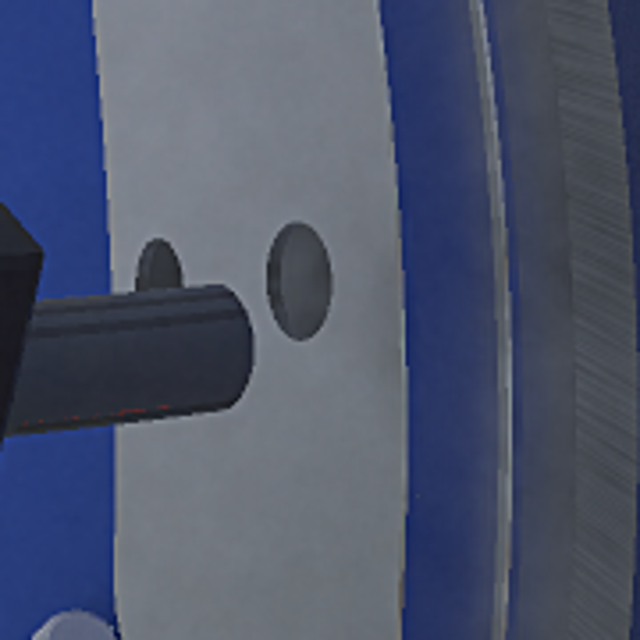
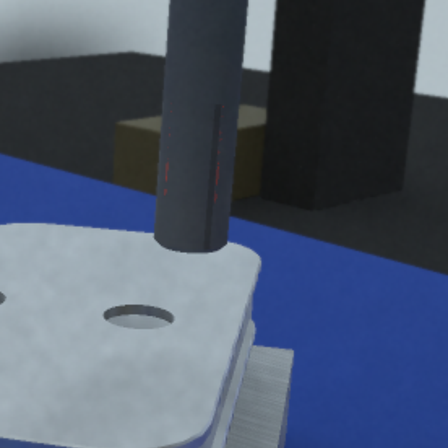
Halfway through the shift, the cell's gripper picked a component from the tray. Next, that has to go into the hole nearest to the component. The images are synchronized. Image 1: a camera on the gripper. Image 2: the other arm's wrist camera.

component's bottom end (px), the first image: [225, 346]
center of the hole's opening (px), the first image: [298, 281]
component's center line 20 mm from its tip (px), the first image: [66, 364]
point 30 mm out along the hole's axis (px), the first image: [84, 305]
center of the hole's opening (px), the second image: [138, 316]
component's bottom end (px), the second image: [190, 244]
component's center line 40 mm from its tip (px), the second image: [206, 27]
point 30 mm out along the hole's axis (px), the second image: [146, 169]
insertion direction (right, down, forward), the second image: [-0.02, 0.95, 0.31]
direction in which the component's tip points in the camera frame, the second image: [-0.03, 0.95, 0.30]
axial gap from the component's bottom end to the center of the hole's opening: 17.5 mm
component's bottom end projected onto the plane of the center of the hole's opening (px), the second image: [184, 331]
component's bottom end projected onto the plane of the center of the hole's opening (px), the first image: [348, 328]
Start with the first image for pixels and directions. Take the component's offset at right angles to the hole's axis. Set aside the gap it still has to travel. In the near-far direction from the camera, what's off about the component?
It's too near the camera.
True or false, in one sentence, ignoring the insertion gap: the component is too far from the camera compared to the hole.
False, it is not too far from the camera.
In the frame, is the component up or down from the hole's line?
It's down from the line in the frame.
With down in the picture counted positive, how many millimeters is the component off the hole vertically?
6.3 mm
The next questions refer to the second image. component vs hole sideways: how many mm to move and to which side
9.1 mm, left
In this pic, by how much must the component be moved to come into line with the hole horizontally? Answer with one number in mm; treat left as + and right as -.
+9.1 mm
